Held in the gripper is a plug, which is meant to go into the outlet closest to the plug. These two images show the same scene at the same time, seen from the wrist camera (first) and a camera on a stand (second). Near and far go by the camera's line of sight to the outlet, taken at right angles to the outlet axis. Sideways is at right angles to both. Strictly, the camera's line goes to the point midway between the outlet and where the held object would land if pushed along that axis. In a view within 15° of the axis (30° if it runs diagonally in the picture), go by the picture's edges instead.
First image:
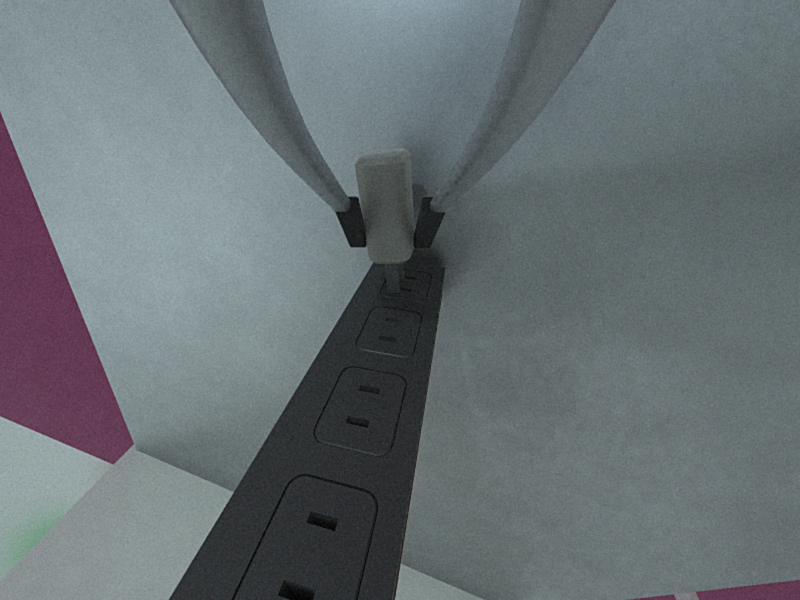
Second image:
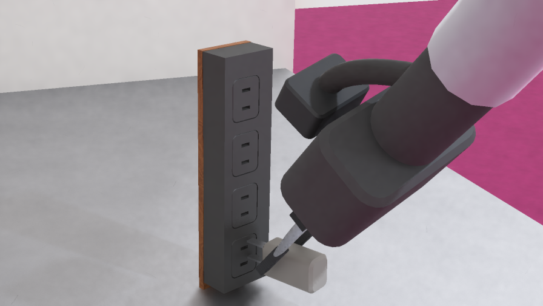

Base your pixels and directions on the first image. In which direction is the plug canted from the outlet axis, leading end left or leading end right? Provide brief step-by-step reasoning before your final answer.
Leading end at (396, 286)
50 mm back along its center line: (386, 188)
If it were straight, that would be at (399, 188)
The difference has a component of 13.1 px left
At about 2.3 px/mm, that's 13.1 / 2.3 = 5.7 mm
Its tail end leans asin(5.7 / 50) = 7° that way, so its leading end points right
Final answer: Right

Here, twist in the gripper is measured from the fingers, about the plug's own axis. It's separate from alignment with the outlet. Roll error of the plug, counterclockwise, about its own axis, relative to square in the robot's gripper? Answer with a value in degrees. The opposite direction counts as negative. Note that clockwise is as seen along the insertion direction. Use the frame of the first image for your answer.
-12

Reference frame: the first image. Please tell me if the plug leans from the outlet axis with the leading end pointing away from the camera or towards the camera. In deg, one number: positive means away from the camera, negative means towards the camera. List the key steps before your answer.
If it were straight, the plug would be seen about 58° from end-on
It's seen about 59° from end-on
Its tail end leans 59 - 58 = 1° away from the camera, so its leading end points towards the camera
Final answer: -1

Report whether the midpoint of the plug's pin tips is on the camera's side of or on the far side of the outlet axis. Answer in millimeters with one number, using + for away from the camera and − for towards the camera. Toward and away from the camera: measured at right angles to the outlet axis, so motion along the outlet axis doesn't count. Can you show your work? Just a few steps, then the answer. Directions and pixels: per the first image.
The first image: leading end at (396, 286), outlet at (407, 283)
The second image: leading end at (249, 247), outlet at (244, 255)
Let g be the gap along the axis, d the offset away from the first image's camera, and s the offset to the right in the first image
s ≈ -5.6 mm
In the first image it looks -1.8 mm out along the axis: 0.85 g + 0.52 d + 0.01 s = -1.8
In the second image it looks -6.9 mm across the axis (down is positive): 0.69 d + 0.73 s = -6.9
Solving: g = 0.4 mm, d = -4.1 mm
Final answer: -4.1
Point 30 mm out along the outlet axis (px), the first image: (409, 230)
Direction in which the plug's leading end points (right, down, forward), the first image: [0.10, 0.82, 0.56]
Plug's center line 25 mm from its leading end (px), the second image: (276, 257)
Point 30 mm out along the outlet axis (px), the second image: (272, 270)
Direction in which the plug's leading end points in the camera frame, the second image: [-0.77, -0.23, 0.60]
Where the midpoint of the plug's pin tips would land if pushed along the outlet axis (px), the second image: (249, 247)
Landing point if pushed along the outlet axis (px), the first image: (396, 287)

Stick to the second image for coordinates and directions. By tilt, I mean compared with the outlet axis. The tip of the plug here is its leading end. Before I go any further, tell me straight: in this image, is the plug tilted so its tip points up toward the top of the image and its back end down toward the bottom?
No

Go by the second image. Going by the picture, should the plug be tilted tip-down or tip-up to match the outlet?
tip-up
